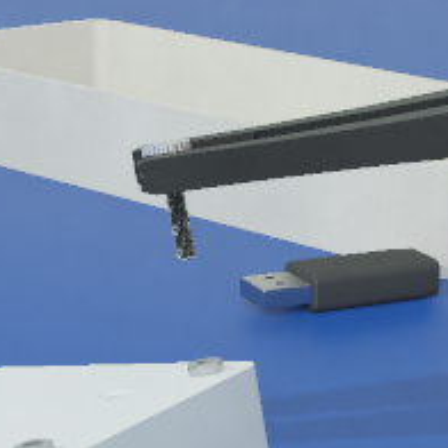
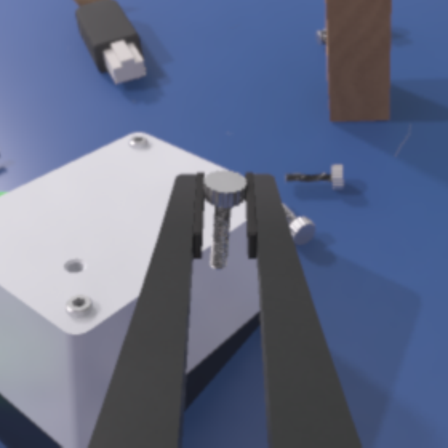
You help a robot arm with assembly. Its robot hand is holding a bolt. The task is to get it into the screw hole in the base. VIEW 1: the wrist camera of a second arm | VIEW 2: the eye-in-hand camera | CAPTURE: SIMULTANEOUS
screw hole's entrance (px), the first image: (115, 394)
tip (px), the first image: (186, 258)
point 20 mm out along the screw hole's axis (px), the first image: (87, 243)
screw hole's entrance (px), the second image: (75, 265)
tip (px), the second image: (218, 264)
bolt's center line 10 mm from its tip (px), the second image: (222, 215)
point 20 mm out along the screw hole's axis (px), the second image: (70, 177)
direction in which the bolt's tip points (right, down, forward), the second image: [-0.07, 0.93, 0.37]
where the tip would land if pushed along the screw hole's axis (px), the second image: (216, 318)
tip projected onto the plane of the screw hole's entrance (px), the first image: (200, 337)

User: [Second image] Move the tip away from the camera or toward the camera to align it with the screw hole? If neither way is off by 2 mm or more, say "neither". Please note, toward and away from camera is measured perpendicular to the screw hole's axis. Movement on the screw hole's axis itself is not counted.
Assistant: away

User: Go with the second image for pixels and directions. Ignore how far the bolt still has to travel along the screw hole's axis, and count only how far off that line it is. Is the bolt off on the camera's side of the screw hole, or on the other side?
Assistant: the camera's side

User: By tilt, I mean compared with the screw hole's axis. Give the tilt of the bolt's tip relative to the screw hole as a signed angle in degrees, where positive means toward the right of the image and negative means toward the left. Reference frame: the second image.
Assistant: -2°

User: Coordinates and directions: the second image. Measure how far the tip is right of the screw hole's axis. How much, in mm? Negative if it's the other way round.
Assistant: 26.3

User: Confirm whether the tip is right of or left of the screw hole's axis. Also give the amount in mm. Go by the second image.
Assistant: right, 26.3 mm

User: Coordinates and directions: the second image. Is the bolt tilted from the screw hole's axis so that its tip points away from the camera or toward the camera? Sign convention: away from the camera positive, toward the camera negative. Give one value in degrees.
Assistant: 0

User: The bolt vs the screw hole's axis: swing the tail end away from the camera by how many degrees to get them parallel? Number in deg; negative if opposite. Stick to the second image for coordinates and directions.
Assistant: 0
